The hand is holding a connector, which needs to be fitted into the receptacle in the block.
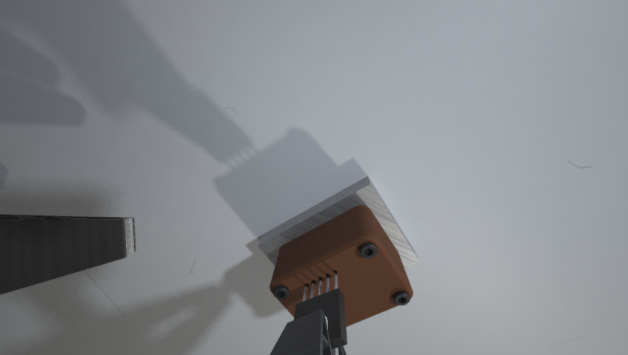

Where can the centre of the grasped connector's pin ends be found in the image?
(320, 282)

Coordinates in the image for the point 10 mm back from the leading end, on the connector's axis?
(319, 301)

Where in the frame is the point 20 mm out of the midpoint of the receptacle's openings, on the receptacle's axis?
(318, 320)

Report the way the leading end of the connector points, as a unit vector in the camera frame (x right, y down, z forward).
[0.05, -0.38, 0.92]

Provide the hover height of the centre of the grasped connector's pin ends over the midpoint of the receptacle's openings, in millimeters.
2 mm

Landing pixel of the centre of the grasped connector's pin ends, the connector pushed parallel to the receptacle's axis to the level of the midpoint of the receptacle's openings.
(320, 279)

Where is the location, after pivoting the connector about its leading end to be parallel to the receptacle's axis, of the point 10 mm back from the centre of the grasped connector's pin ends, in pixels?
(319, 301)

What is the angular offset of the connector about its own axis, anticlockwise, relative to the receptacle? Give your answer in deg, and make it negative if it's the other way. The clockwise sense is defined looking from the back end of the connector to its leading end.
-4

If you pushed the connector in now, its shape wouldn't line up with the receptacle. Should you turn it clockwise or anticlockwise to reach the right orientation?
Turn it anticlockwise.
